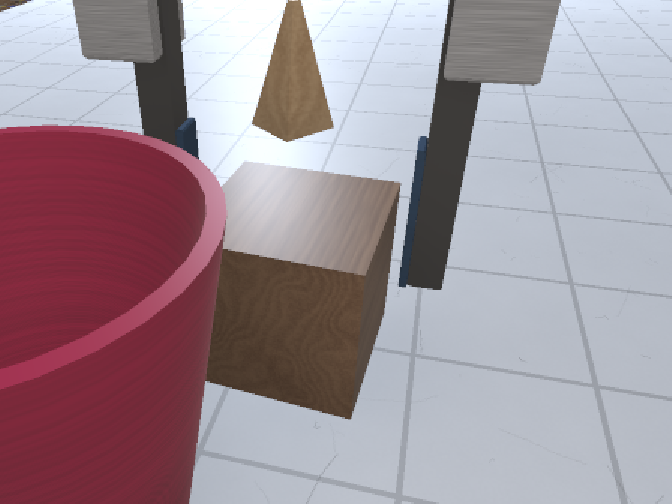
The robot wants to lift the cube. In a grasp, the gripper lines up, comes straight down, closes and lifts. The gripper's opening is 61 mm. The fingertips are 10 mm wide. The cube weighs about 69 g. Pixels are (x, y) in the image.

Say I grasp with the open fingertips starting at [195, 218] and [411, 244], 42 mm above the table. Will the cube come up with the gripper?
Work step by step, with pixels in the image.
Way in: clear.
The fingers overlap it by 7 mm from their tips.
Width at the pads: 49 mm
Once gripped, the pads press on it about 5° from head-on.
Weight: about 69 g
Center of mass: [294, 281], 0 mm horizontally from the middle of where it's gripped
The pads can hold that.
Answer: Yes.
